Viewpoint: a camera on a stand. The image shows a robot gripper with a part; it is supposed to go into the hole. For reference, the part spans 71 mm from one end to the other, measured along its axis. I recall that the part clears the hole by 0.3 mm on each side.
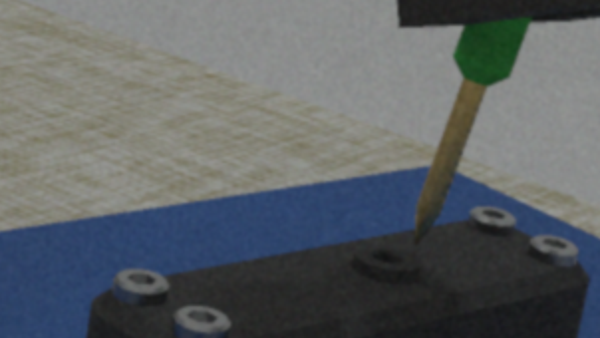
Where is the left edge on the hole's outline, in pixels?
[373, 253]
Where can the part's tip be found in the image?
[415, 244]
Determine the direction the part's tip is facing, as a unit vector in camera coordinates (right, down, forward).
[-0.32, 0.93, 0.18]
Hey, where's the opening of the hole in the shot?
[387, 256]
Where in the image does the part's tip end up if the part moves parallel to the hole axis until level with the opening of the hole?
[412, 263]
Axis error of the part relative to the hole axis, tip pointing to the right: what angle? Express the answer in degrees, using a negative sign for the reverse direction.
-9
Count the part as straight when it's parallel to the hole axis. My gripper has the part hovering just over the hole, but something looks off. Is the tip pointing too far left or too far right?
Too far left.
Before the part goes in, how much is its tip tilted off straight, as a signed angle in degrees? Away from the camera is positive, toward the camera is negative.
-4°
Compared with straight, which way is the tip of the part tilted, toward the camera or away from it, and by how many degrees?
Toward the camera, 4°
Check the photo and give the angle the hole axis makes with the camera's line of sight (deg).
70°
